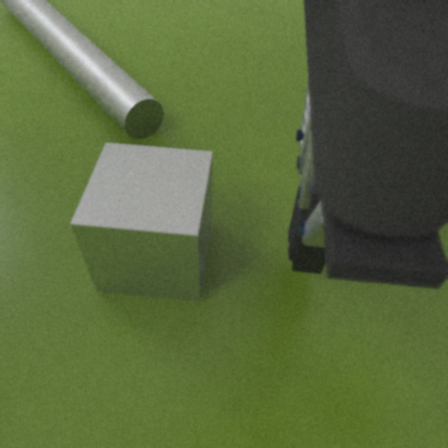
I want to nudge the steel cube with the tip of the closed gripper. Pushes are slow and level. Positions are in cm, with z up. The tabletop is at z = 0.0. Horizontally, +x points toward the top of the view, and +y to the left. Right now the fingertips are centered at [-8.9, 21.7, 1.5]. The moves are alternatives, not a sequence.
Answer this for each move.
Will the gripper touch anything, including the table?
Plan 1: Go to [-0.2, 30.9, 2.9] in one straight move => Yes
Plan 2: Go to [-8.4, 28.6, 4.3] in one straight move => Yes
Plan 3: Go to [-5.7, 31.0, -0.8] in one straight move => Yes
